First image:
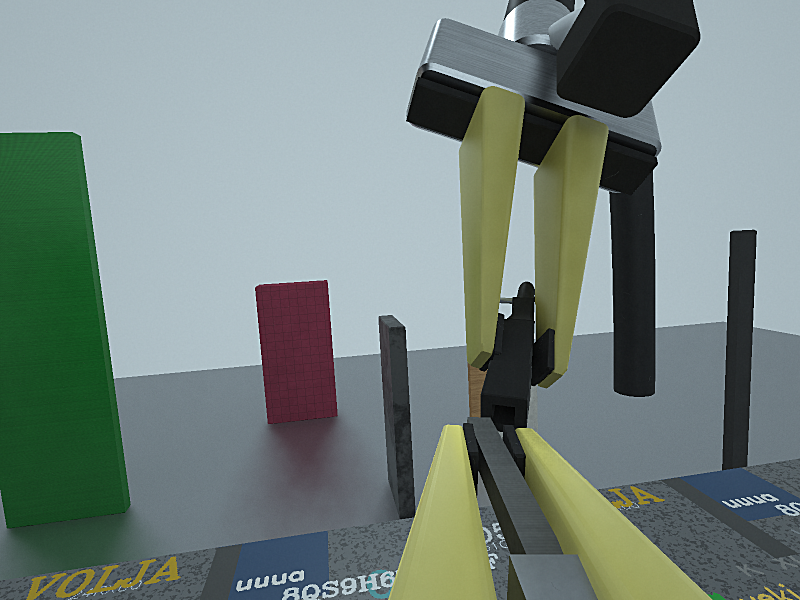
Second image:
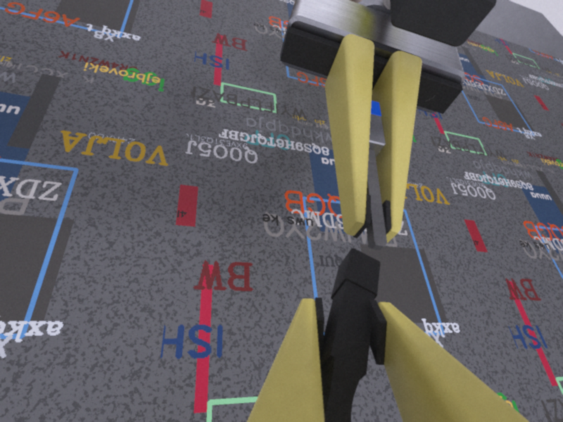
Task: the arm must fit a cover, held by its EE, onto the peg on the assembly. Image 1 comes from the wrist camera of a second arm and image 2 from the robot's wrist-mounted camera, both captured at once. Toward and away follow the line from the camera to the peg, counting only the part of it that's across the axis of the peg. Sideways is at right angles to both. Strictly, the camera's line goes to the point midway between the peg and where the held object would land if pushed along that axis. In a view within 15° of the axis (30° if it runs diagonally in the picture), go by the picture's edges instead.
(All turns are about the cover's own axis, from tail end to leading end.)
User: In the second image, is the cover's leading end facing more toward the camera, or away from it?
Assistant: Away
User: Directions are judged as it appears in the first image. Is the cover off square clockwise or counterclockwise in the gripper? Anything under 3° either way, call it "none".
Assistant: Counterclockwise
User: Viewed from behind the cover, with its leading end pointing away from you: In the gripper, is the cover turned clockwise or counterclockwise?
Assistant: Clockwise
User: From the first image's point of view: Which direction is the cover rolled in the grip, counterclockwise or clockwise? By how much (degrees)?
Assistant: 22° counterclockwise
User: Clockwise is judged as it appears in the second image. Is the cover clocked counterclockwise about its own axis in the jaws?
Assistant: No
